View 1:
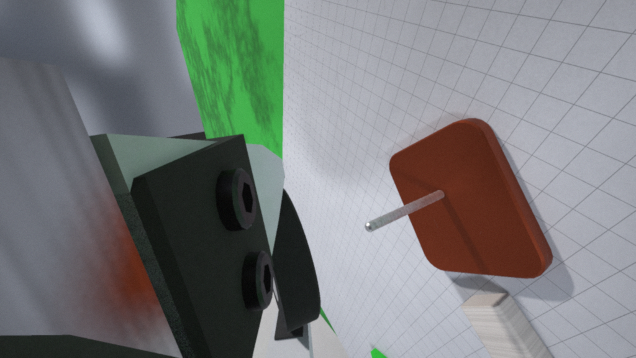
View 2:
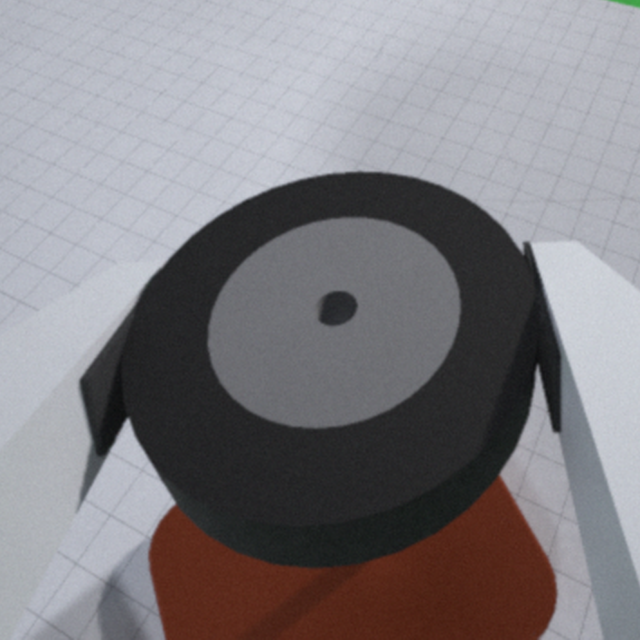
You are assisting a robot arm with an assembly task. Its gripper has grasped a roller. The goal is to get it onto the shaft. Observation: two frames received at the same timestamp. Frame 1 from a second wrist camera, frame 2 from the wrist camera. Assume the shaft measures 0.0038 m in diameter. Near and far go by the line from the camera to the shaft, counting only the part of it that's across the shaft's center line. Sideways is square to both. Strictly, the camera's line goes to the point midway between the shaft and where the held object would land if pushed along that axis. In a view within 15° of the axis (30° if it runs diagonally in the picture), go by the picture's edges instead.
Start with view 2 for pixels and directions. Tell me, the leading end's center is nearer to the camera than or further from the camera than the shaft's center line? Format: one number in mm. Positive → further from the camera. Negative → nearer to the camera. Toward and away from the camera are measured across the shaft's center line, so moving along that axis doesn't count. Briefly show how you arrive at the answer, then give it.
View 2: leading end at (347, 360), shaft at (345, 462)
View 1: leading end at (295, 247), shaft at (366, 228)
Let g be the gap along the axis, d the offset away from view 2's camera, and s the offset to the right in view 2
s ≈ 4.0 mm
In view 2 it looks 9.6 mm out along the axis: 0.33 g + 0.94 d - 0.05 s = 9.6
In view 1 it looks 23.4 mm out along the axis: 0.84 g + 0.53 d - 0.14 s = 23.4
Solving: g = 28.2 mm, d = 0.5 mm
Answer: 0.5

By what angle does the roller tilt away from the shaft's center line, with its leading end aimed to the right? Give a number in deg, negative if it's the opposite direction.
-3

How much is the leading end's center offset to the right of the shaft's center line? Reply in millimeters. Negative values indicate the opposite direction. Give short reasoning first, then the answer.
Leading end at (347, 360), shaft at (345, 462)
Gap along the axis ≈ 28.4 mm
Pushed straight on, it lands at (372, 448)
Its miss has a component of 29.7 px to the right
Scale that way ≈ 7.38 px/mm
Offset = 29.7 / 7.38 = 4.0 mm
Answer: 4.0

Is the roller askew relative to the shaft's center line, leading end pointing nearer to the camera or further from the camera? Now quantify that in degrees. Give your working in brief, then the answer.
If it were straight, the roller would be seen about 26° from end-on
It's seen about 34° from end-on
Its back end leans 34 - 26 = 8° further from the camera, so its leading end points nearer to the camera
Answer: 8° nearer

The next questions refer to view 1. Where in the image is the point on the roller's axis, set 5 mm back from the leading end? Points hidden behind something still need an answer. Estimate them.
(280, 252)

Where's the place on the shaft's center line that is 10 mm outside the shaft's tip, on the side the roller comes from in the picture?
(345, 238)

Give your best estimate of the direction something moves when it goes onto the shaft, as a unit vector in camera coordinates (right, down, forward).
[0.86, -0.26, 0.45]

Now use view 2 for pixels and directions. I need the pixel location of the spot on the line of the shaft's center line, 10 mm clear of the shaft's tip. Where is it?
(335, 437)

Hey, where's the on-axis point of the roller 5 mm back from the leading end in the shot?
(341, 333)

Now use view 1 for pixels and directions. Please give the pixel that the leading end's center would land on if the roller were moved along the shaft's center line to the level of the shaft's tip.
(362, 217)

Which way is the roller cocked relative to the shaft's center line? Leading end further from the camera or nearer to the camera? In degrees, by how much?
7° nearer
